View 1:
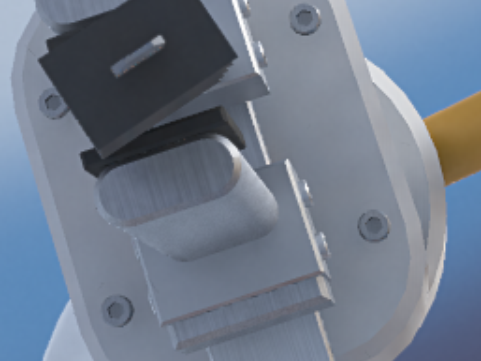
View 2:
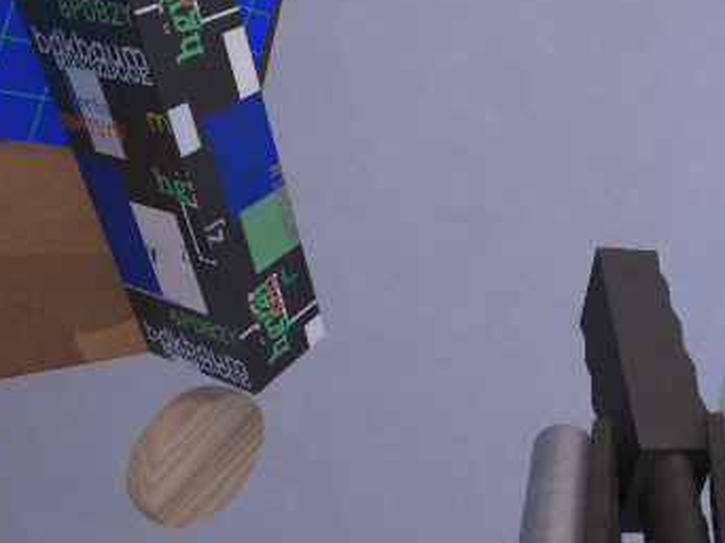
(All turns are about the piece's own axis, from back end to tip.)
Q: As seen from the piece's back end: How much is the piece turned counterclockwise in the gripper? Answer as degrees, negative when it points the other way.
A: -17
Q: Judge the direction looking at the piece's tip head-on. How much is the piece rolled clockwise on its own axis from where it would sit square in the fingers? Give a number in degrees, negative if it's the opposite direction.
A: -17
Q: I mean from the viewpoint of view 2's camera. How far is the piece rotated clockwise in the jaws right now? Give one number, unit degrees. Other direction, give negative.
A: 17
